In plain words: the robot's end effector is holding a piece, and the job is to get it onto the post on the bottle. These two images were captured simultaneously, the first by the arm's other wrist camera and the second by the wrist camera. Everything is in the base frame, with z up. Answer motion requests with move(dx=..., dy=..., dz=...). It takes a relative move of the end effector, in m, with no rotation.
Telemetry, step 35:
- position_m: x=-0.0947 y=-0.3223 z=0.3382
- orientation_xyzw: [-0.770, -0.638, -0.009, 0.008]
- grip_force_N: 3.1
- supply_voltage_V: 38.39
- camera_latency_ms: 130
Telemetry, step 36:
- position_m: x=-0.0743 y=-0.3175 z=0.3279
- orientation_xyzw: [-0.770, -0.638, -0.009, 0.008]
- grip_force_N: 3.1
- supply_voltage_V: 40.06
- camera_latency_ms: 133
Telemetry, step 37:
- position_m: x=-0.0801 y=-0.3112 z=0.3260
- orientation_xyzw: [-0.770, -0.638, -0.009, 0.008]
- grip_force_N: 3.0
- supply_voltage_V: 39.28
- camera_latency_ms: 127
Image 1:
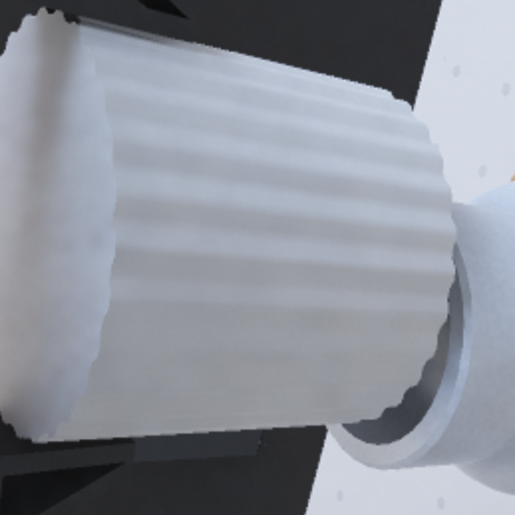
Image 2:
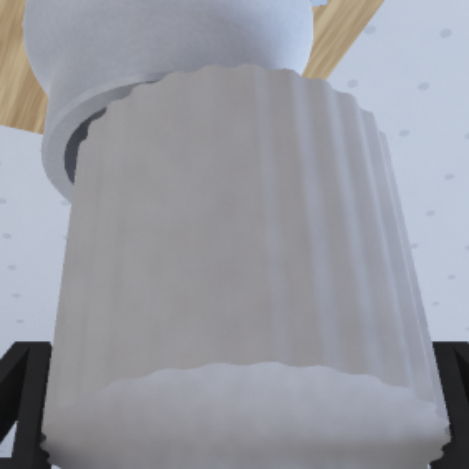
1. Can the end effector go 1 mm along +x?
move(dx=0.0010, dy=0.0000, dz=0.0000)
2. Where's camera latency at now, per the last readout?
127 ms
